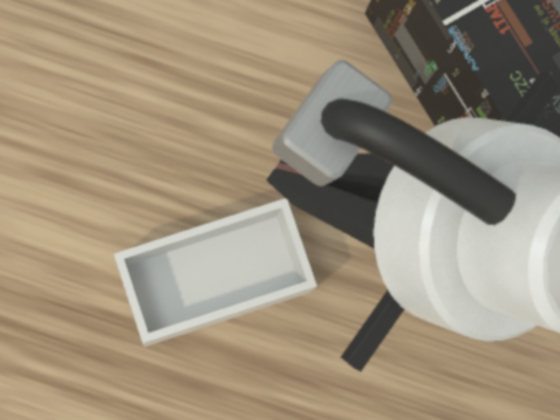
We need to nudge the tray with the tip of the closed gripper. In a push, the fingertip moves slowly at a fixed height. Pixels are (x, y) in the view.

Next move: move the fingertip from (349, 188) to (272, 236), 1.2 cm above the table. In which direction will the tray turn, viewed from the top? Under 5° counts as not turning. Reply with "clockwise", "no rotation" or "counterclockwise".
no rotation
